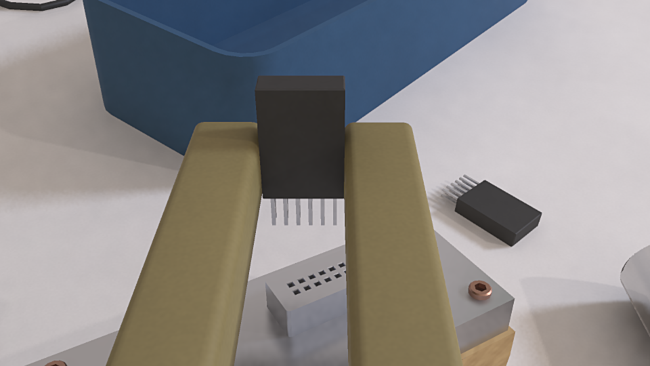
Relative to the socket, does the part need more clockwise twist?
No.
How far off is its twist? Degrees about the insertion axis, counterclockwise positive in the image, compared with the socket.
-30.7
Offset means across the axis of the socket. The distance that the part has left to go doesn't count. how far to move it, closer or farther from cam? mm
closer, 3.7 mm
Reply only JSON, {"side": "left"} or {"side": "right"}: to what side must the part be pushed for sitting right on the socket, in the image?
{"side": "right"}
